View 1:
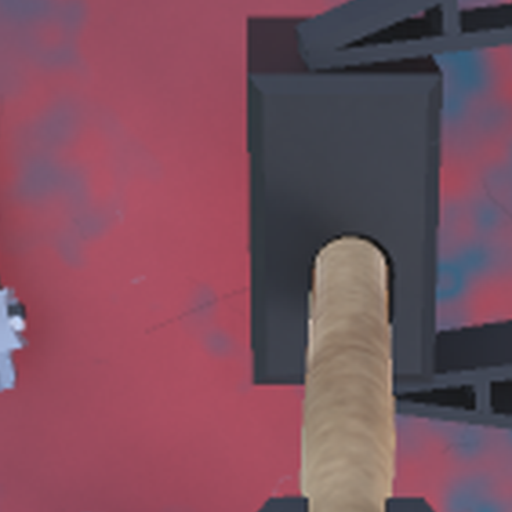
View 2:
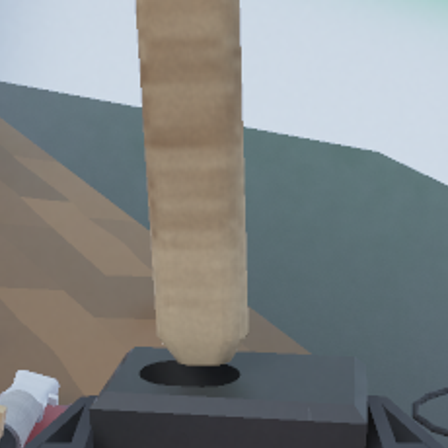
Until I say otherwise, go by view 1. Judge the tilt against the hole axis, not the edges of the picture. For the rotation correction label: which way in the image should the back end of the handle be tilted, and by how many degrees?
Right, 3°
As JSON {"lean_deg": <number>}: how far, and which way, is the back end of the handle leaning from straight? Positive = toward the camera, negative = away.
{"lean_deg": -2}
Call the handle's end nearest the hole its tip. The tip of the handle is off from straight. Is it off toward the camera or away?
toward
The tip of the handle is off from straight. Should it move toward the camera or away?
away
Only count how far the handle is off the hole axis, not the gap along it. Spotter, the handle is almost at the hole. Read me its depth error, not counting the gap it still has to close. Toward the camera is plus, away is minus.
+2 mm
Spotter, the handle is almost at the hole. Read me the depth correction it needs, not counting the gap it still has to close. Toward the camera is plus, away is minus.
-2 mm
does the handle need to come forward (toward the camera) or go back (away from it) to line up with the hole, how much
back, 2 mm
